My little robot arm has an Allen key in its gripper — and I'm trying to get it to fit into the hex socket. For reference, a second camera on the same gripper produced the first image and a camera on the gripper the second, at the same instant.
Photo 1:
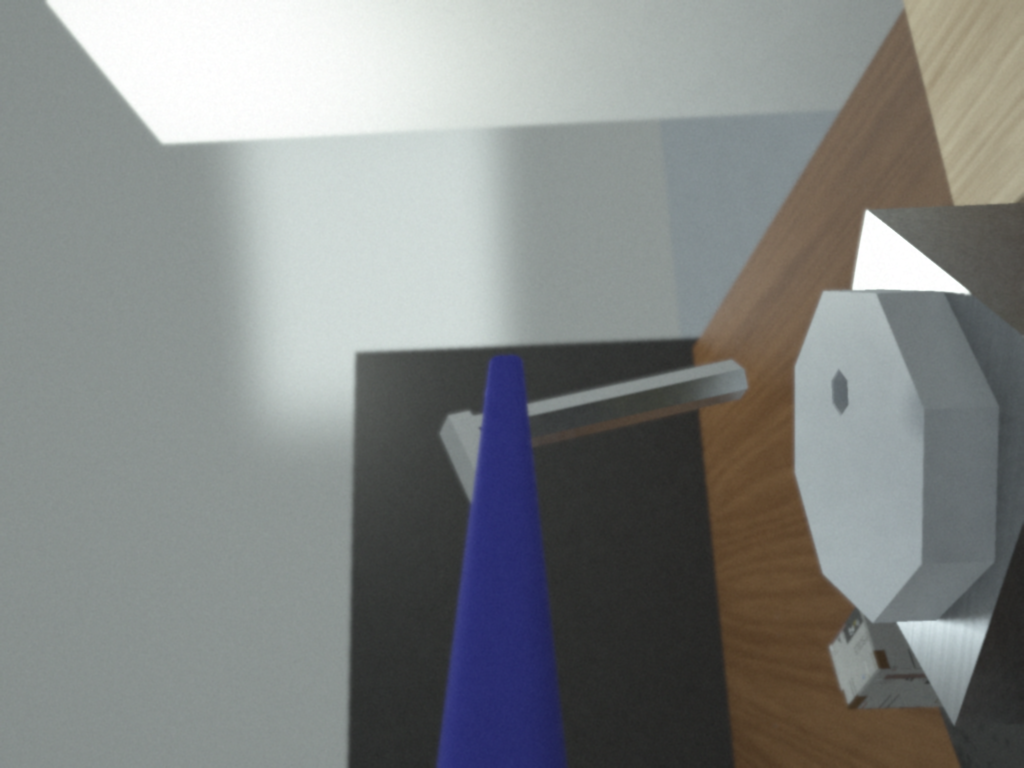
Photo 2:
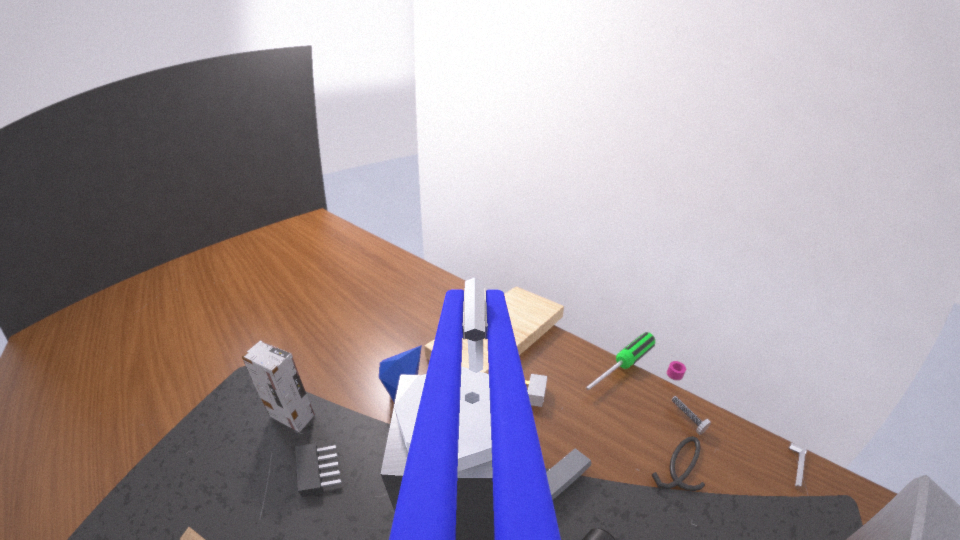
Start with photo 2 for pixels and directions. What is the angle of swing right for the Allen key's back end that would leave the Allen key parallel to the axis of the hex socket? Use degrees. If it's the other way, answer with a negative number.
1
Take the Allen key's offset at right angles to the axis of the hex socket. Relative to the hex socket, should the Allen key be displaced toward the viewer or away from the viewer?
Toward the viewer
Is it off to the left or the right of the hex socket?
right
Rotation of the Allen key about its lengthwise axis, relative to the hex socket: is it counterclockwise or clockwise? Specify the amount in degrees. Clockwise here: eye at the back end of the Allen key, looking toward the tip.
0°
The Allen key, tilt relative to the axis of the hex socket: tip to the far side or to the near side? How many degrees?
Far side, 18°
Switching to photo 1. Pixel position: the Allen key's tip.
(738, 378)
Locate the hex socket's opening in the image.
(839, 392)
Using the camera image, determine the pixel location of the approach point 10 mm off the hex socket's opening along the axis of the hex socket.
(772, 395)
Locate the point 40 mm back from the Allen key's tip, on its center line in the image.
(487, 435)
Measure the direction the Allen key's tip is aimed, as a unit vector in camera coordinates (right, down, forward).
[0.95, -0.20, 0.24]
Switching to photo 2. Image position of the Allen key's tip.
(476, 366)
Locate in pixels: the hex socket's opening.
(472, 397)
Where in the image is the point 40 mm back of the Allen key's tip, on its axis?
(474, 299)
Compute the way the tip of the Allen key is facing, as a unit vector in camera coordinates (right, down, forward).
[0.01, 0.68, 0.73]
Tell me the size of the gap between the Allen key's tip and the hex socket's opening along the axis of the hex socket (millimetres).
15 mm
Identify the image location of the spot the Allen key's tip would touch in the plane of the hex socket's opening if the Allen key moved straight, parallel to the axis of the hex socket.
(476, 392)
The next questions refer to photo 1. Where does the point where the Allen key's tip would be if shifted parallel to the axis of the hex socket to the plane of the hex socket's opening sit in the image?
(834, 374)
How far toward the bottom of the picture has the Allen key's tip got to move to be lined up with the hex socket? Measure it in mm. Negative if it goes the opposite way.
3
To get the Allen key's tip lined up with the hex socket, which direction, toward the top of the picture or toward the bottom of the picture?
Down
